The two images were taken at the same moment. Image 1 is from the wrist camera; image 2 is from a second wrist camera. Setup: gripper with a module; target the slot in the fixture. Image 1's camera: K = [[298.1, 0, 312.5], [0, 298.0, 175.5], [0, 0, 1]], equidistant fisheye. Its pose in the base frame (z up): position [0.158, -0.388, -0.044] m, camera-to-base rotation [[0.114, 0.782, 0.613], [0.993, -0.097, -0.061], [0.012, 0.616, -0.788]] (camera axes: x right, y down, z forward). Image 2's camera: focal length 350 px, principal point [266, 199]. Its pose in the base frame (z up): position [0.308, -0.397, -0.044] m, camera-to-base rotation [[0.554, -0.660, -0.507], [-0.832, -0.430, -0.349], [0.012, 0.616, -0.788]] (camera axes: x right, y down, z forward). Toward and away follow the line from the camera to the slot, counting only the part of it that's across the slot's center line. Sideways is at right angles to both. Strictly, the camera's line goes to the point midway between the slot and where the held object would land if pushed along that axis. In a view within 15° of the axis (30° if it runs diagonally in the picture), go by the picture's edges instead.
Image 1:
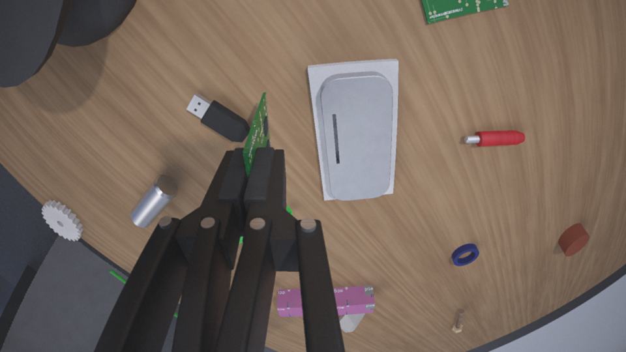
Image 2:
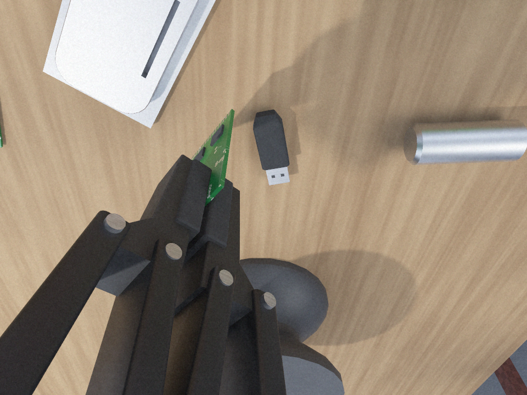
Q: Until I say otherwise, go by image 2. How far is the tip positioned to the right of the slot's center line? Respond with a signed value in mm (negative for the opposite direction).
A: 35.8
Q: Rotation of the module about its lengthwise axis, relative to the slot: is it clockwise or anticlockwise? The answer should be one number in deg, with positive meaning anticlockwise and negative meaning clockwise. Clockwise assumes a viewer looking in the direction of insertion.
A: -6
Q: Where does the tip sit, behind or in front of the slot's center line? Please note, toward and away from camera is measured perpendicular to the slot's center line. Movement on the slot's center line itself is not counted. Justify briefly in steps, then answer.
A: Image 2: tip at [210, 137], slot at [159, 41]
Image 1: tip at [267, 121], slot at [336, 140]
Let g be the gap along the axis, d the offset away from image 2's camera, and s the offset to the right in image 2
s ≈ 35.8 mm
In image 2 it looks 14.9 mm out along the axis: 0.34 g + 0.89 d - 0.3 s = 14.9
In image 1 it looks -16.1 mm out along the axis: 0.52 g - 0.85 d + 0.01 s = -16.1
Solving: g = 9.5 mm, d = 25.2 mm
Answer: behind
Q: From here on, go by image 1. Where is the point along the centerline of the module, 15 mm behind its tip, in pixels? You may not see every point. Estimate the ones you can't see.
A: [263, 135]
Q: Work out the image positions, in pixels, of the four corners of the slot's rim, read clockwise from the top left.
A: [332, 114], [335, 113], [339, 163], [336, 163]
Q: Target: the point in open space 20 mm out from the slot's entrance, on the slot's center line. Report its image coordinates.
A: [339, 158]
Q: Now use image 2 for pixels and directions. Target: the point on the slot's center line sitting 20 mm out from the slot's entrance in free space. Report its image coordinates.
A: [147, 55]
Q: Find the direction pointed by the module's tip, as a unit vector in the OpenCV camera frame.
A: [-0.01, -0.62, 0.79]
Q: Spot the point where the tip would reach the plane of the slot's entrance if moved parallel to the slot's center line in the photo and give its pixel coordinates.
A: [212, 127]
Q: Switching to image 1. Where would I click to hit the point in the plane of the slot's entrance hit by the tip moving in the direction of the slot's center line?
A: [269, 113]
